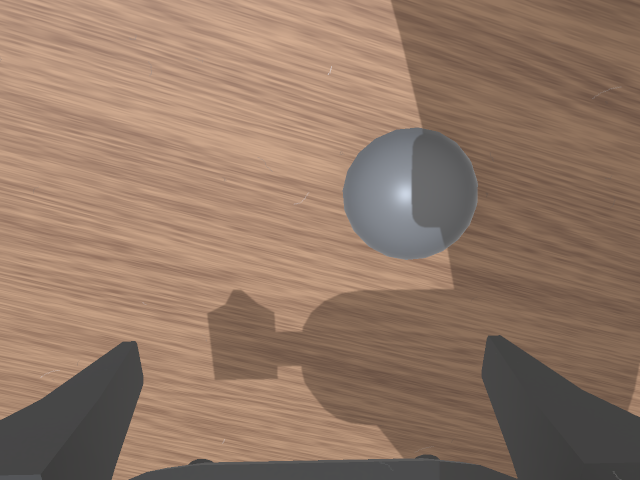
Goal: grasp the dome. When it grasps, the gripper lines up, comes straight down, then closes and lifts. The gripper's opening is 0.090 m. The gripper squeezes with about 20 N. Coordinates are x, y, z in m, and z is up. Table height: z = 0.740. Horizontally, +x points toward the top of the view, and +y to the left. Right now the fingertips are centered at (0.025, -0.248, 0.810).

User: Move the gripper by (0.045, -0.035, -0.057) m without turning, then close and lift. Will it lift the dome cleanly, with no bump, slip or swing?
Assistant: No.

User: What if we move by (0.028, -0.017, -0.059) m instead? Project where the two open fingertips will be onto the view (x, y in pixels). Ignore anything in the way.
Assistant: (228, 182) and (492, 179)

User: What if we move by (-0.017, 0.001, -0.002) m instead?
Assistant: (147, 405) and (468, 399)
